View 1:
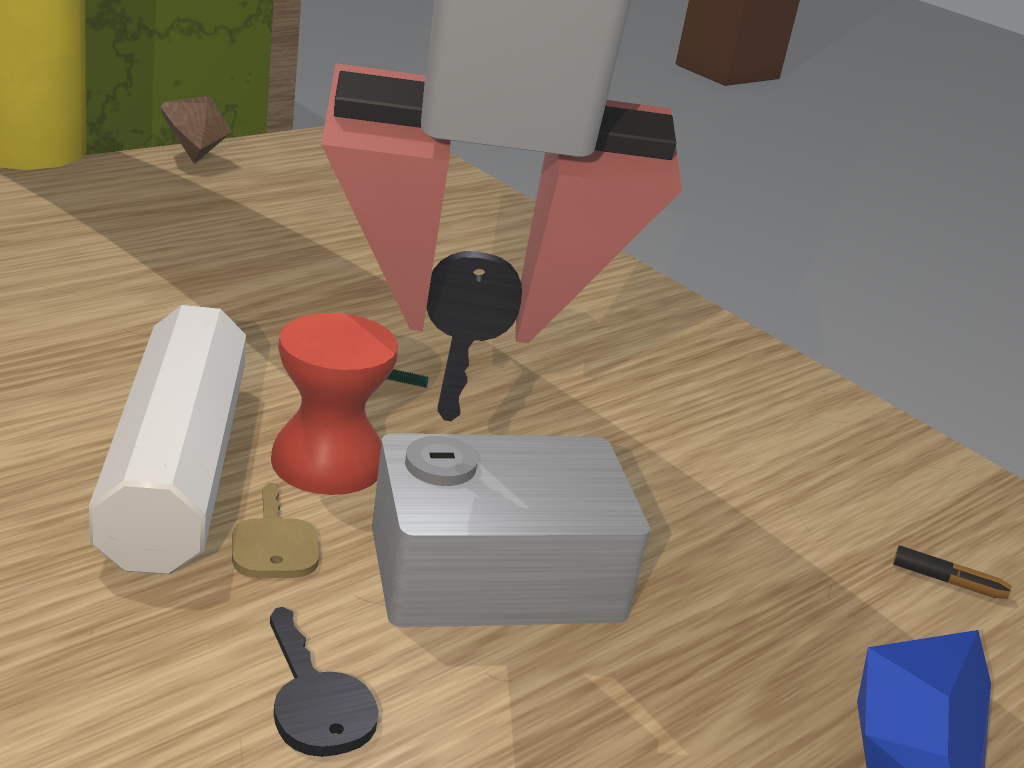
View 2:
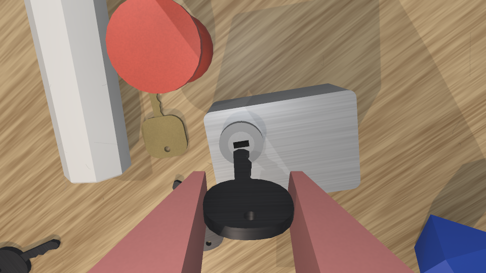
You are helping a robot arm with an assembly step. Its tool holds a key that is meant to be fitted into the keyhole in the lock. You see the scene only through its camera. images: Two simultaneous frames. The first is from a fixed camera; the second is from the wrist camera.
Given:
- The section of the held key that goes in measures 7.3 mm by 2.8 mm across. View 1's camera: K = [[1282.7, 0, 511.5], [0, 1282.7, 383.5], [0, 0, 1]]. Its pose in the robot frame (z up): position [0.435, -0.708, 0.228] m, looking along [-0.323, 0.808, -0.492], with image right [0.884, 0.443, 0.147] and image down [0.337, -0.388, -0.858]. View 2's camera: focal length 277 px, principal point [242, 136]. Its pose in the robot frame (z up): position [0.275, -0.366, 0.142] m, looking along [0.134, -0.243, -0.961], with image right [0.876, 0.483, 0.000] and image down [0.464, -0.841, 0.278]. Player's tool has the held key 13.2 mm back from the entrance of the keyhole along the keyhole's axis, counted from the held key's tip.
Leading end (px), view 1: [447, 418]
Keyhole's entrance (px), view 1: [442, 455]
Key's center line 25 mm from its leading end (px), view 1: [462, 350]
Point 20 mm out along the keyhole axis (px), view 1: [450, 400]
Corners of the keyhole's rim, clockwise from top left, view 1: [428, 452], [453, 452], [455, 458], [430, 458]
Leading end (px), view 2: [241, 151]
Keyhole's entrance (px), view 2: [241, 144]
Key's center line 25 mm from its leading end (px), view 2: [244, 177]
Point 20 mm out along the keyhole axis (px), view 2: [240, 158]
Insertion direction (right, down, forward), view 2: [0.00, -0.28, 0.96]
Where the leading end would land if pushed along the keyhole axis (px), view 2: [241, 142]
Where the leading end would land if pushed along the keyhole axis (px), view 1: [442, 454]
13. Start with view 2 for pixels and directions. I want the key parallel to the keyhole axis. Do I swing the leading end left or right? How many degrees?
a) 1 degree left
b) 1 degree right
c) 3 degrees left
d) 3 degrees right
d
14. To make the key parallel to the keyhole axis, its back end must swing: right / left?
Left
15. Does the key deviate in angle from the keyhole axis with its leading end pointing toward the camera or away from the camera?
Toward
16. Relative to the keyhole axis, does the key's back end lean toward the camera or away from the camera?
Away
